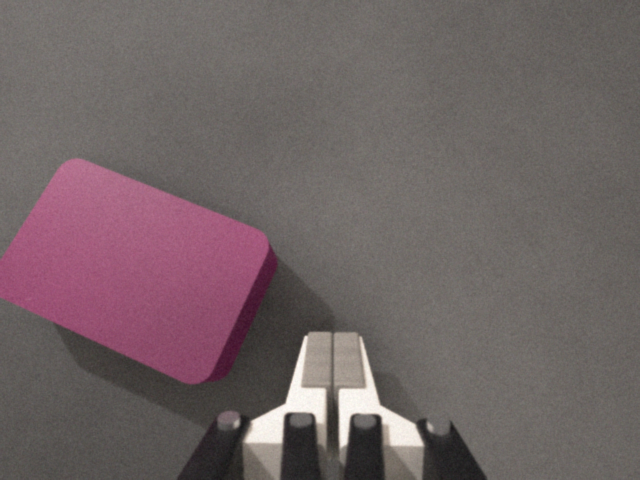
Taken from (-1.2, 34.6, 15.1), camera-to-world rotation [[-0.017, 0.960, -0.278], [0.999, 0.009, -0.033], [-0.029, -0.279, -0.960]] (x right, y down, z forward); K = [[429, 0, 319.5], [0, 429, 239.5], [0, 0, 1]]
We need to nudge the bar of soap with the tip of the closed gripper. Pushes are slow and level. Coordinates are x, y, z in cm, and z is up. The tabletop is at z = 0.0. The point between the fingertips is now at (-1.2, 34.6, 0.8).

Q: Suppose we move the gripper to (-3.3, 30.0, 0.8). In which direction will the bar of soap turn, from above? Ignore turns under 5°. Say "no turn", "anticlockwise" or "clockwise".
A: no turn

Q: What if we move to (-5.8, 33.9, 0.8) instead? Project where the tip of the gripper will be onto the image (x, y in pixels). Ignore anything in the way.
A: (315, 227)

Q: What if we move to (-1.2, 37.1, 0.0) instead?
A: (407, 364)
